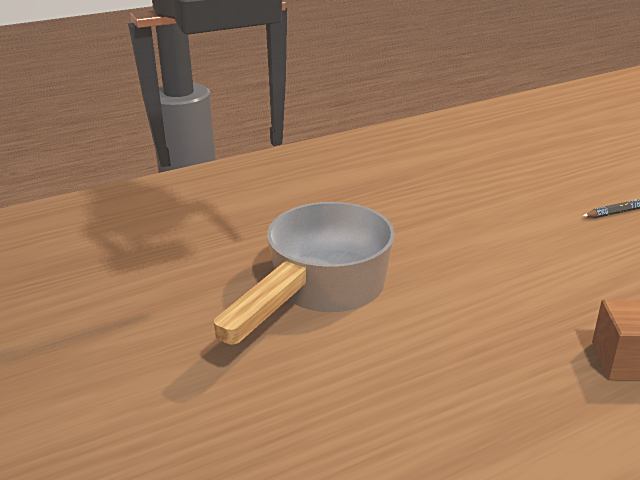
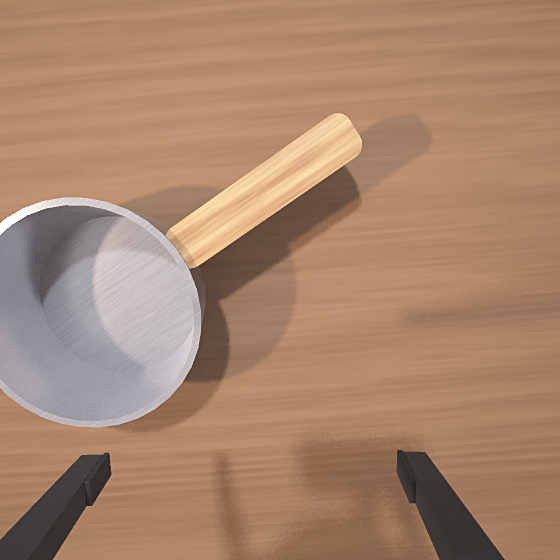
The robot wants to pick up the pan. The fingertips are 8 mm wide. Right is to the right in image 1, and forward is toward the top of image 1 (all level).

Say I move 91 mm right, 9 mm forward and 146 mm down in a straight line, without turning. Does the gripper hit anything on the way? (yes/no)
yes
